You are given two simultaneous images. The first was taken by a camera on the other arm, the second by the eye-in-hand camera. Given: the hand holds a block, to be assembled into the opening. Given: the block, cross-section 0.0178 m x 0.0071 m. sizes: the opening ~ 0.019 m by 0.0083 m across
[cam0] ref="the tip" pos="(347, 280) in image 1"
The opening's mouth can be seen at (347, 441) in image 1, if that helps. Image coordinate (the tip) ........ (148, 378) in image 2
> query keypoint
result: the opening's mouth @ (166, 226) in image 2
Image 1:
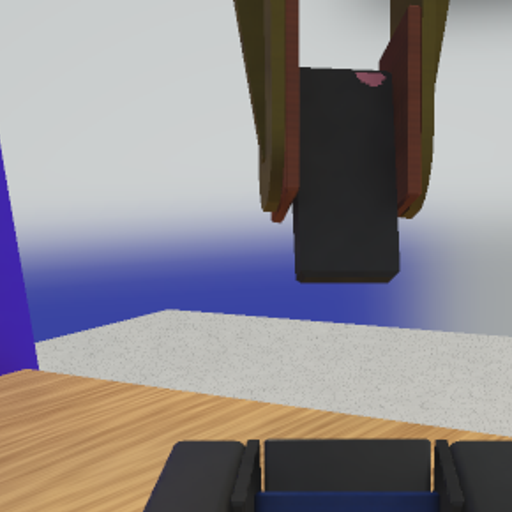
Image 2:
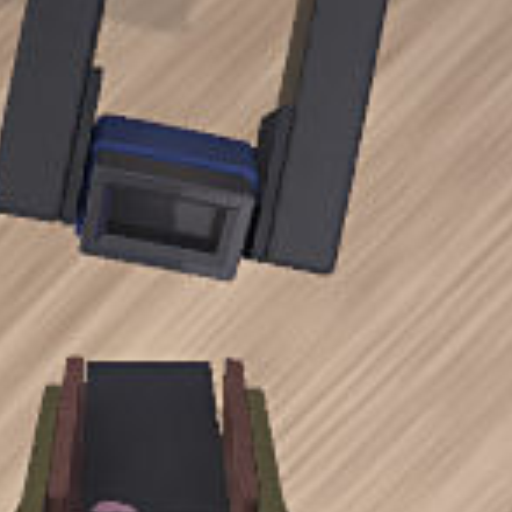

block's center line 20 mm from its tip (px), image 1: (342, 168)
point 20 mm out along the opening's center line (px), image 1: (347, 322)
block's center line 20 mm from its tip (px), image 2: (152, 458)
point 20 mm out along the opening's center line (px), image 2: (165, 279)
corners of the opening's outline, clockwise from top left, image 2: (113, 192), (228, 214), (216, 259), (104, 237)
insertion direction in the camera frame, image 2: [-0.01, -0.61, 0.79]
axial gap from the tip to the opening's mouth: 29.7 mm
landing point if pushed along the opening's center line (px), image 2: (151, 287)
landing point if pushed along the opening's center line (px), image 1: (347, 445)

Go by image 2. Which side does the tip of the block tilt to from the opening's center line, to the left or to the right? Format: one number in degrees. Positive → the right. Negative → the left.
-2.4

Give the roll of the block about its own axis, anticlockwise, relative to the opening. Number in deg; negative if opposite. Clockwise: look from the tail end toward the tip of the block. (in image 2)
10.8

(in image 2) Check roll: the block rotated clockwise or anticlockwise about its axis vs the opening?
anticlockwise

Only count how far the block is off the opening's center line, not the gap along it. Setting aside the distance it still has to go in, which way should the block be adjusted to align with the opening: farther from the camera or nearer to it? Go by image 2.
Nearer

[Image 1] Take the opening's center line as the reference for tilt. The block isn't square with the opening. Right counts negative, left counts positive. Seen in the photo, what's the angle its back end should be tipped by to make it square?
-2.5°

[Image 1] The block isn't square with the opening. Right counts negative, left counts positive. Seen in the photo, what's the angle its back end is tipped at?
2.5°
